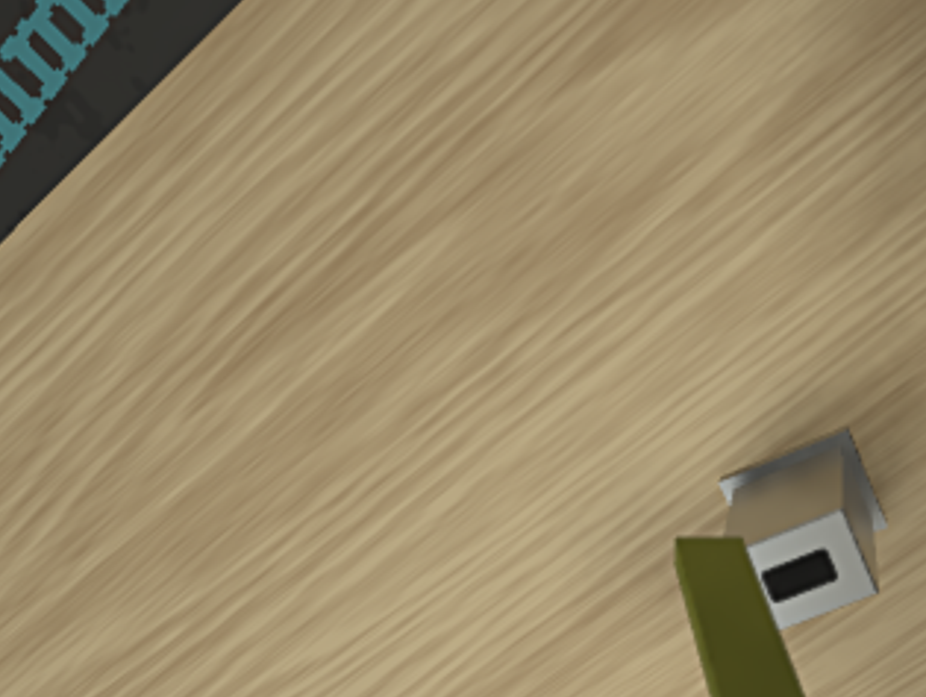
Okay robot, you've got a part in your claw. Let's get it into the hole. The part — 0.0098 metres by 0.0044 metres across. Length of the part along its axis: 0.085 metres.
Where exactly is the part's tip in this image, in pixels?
[708, 550]
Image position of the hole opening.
[799, 576]
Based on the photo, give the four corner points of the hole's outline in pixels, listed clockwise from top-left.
[758, 572], [825, 546], [840, 579], [773, 605]
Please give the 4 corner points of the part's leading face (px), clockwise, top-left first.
[674, 536], [742, 535], [741, 563], [673, 564]
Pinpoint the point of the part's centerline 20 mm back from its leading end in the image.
[729, 613]
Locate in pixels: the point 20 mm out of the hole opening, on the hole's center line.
[796, 628]
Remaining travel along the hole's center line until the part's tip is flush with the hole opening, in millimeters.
10.4 mm
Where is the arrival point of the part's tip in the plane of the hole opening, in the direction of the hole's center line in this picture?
[714, 525]
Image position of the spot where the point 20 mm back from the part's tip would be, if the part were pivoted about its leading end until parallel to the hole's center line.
[694, 604]
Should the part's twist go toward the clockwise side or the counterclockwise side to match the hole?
counterclockwise
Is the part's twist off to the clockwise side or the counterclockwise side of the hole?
clockwise
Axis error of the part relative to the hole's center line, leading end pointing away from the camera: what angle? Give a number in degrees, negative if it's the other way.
-2
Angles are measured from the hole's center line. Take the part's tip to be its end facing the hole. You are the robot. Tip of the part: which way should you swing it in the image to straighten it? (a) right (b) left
a
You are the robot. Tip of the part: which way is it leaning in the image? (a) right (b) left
b
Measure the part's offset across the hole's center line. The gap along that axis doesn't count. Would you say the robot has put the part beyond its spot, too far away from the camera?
No
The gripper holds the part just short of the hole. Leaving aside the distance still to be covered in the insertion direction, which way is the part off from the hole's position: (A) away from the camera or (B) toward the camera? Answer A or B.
B
